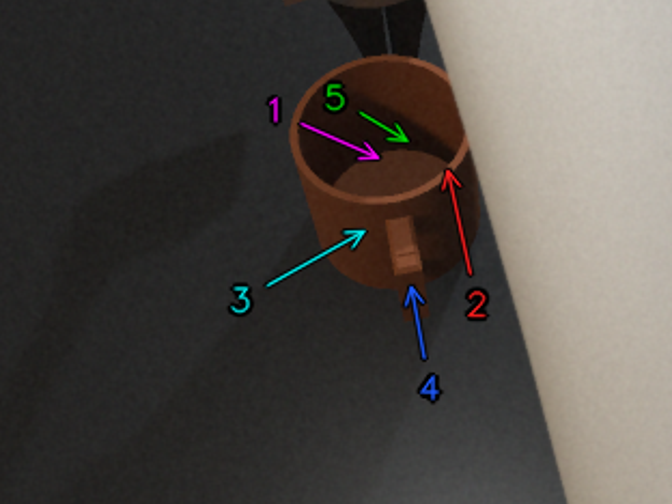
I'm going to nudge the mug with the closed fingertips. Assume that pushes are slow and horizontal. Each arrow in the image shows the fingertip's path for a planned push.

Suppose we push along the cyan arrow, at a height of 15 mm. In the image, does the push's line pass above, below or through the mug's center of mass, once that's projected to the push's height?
Through it

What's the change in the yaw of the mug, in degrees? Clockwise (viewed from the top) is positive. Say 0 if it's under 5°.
0
